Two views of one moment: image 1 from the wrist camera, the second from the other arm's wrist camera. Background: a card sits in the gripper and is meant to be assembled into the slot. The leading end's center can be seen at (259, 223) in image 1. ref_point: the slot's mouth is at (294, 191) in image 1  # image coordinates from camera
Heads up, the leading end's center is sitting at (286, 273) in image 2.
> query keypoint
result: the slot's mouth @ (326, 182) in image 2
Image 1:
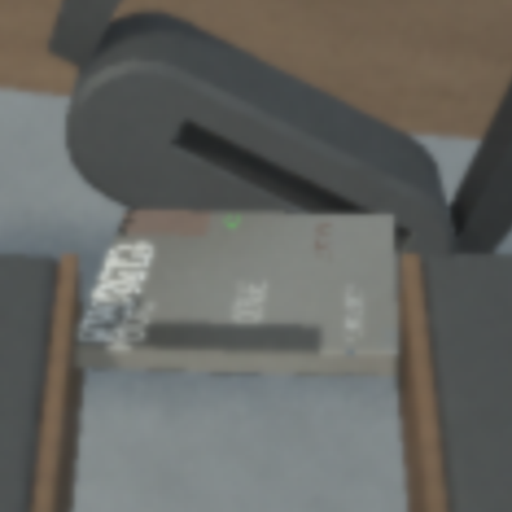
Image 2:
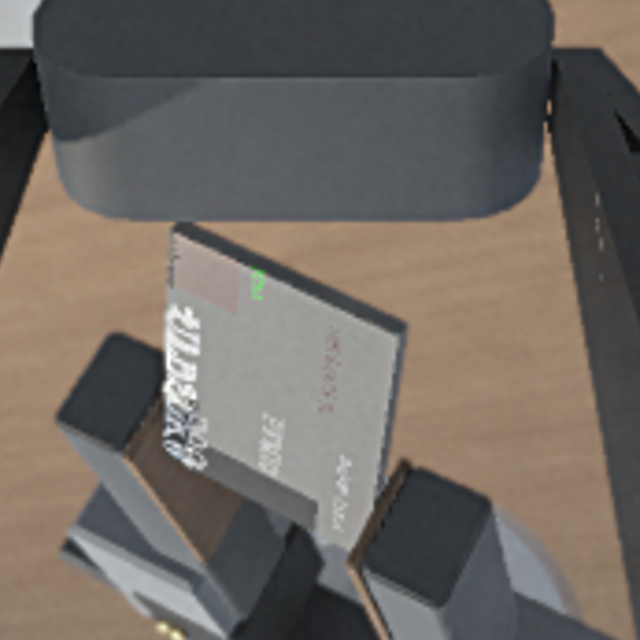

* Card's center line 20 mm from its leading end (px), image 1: (245, 303)
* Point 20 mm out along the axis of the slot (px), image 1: (300, 282)
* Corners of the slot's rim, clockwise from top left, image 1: (187, 123), (411, 235), (397, 257), (173, 146)
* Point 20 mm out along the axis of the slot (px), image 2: (332, 338)
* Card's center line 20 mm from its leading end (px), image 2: (274, 421)
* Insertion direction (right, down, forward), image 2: [0.00, -0.76, -0.66]
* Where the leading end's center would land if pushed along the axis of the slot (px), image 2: (280, 181)
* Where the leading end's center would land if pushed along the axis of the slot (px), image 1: (257, 175)

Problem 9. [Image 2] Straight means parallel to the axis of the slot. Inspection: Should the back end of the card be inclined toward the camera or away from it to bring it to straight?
The back end should be inclined 2° away from the camera.

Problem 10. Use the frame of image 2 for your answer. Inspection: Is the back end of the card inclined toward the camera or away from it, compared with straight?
The back end is inclined 2° toward the camera.

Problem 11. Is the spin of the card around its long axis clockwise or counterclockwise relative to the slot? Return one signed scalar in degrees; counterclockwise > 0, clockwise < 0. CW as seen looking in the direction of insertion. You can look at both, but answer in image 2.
29

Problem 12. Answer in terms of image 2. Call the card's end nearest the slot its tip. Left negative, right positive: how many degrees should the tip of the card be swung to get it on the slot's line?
-6°

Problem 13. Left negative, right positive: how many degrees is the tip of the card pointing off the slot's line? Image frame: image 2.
6°
